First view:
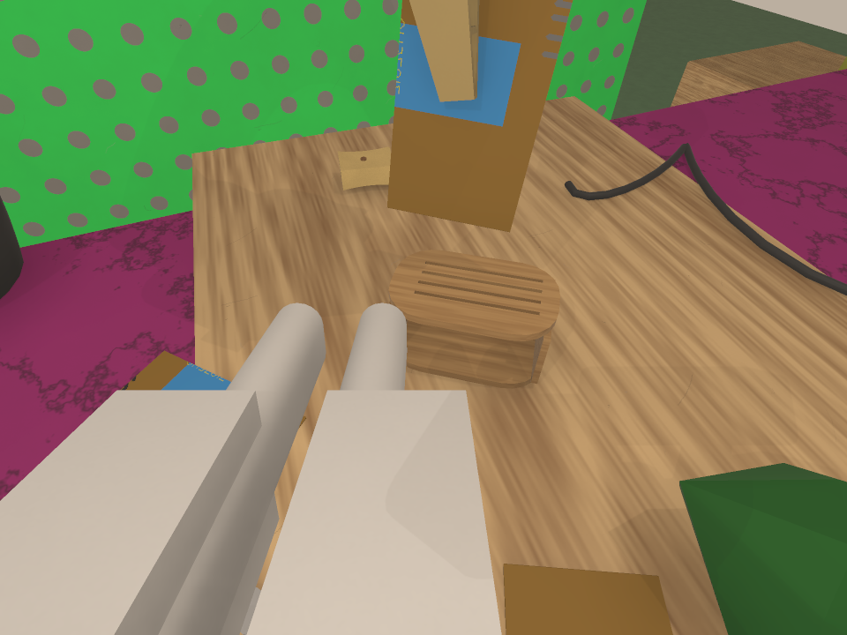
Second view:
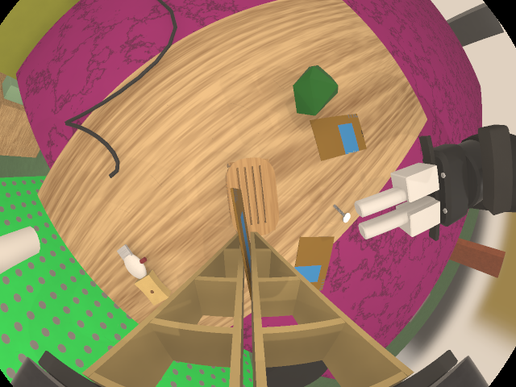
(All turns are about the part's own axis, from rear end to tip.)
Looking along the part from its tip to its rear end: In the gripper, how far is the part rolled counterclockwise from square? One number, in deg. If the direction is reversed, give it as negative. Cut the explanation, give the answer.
-10
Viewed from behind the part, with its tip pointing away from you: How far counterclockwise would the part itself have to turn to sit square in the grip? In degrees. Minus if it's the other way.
-10
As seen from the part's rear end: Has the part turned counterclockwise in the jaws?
yes
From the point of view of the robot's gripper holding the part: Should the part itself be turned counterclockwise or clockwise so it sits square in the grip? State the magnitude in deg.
10 degrees clockwise
